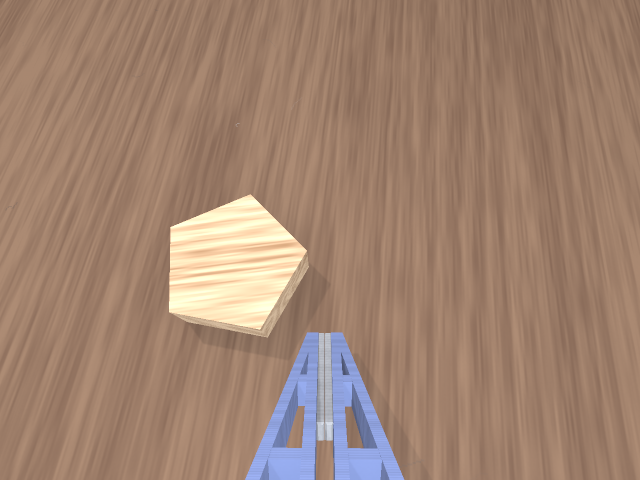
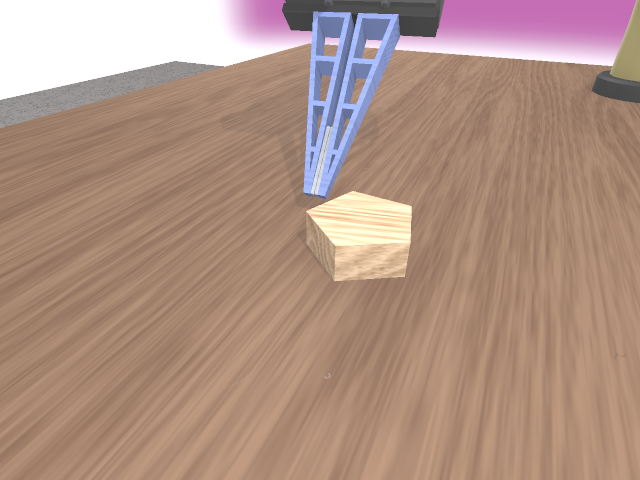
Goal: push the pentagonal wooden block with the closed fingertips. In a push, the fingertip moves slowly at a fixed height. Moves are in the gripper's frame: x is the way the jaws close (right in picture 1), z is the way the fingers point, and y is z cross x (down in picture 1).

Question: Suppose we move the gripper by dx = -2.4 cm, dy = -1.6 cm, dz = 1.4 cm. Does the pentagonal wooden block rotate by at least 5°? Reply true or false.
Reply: false
